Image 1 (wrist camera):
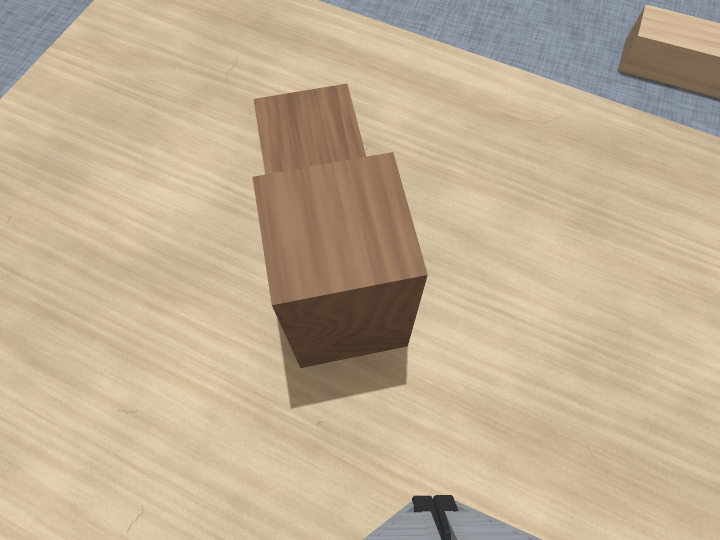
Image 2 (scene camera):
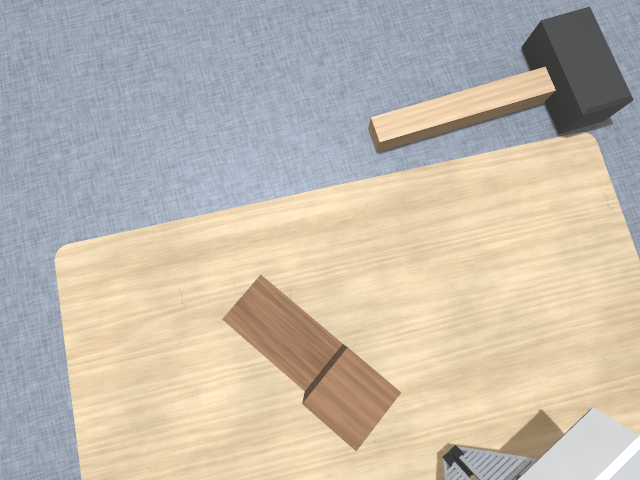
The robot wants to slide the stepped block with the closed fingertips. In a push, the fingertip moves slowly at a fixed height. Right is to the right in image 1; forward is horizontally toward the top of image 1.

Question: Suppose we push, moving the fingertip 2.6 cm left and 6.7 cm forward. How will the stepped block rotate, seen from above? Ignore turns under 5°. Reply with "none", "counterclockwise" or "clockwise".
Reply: none

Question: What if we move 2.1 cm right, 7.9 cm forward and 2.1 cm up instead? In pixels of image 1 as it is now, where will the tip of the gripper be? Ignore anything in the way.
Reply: [491, 235]

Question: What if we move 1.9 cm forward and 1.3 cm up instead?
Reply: [434, 435]
